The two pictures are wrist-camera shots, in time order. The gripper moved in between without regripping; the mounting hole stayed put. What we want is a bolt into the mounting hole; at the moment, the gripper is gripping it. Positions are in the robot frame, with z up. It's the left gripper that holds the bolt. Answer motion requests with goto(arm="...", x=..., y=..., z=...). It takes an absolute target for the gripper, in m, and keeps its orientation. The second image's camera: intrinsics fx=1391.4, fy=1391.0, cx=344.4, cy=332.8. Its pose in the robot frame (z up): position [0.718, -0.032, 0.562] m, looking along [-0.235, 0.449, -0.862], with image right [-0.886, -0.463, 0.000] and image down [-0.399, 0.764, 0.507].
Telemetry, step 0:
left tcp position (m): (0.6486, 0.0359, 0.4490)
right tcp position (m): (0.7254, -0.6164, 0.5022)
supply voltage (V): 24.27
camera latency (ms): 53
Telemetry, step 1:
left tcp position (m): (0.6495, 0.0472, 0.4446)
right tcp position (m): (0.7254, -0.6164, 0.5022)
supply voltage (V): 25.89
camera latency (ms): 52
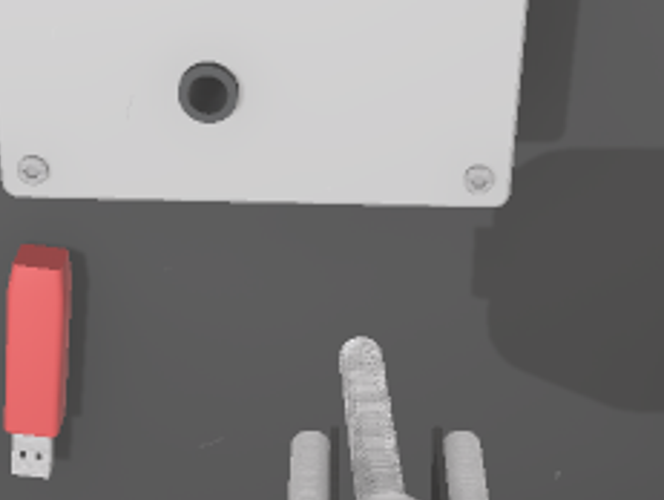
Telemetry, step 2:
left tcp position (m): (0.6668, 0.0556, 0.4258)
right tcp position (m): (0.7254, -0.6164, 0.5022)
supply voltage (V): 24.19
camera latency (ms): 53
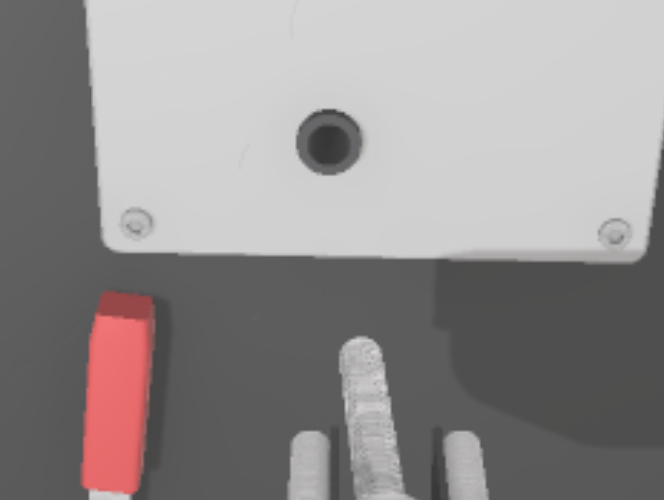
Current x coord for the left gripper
0.6668 m
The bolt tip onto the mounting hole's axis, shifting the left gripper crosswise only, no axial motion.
goto(arm="left", x=0.6810, y=0.0382, z=0.4258)
